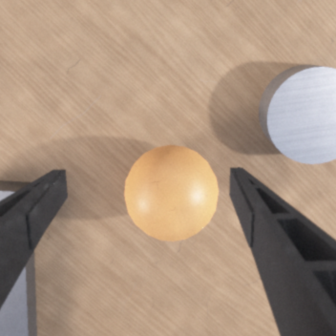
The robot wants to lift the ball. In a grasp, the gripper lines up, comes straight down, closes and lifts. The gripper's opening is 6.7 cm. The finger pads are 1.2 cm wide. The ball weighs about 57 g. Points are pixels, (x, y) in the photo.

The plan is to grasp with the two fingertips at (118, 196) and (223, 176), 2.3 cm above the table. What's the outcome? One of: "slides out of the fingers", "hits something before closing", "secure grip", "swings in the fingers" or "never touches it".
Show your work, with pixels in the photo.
Way in: clear.
The fingers overlap it by 3.4 cm from their tips.
Width at the pads: 5.6 cm
Once gripped, the pads press on it head-on.
Weight: about 57 g
Center of mass: (171, 191), 0.1 cm horizontally from the middle of where it's gripped
The pads can hold that.
Answer: secure grip
